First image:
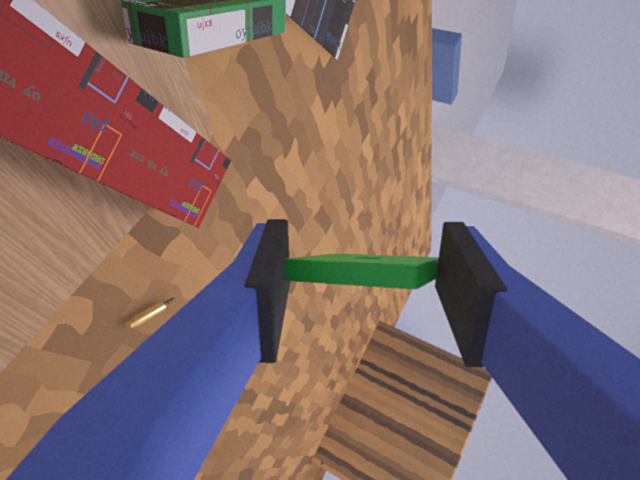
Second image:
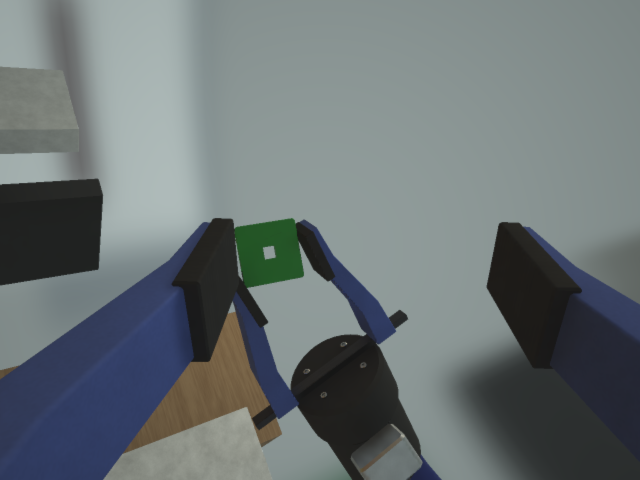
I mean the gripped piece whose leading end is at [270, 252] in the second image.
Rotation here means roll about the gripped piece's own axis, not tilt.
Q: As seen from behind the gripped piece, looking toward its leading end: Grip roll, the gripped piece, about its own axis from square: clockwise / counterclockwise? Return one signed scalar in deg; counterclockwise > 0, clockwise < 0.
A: +23

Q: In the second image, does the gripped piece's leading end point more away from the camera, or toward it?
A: toward

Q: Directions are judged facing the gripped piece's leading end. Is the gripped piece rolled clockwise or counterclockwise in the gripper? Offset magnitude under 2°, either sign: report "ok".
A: clockwise
